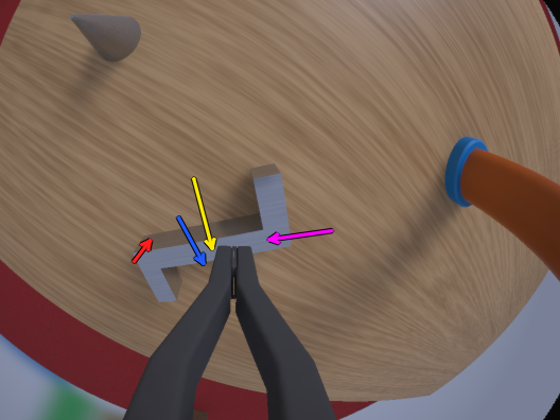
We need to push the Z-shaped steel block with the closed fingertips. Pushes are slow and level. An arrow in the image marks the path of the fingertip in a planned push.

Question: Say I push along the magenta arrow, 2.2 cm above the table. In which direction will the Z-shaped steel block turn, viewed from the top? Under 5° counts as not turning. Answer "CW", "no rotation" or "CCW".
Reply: no rotation
